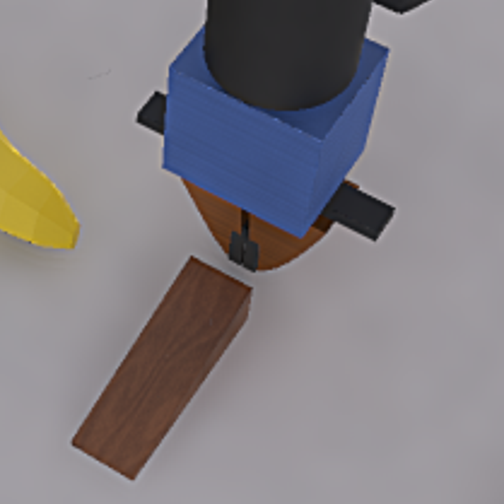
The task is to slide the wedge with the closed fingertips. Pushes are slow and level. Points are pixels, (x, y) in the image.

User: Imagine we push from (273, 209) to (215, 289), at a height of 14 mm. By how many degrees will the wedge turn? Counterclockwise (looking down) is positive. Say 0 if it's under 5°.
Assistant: 0
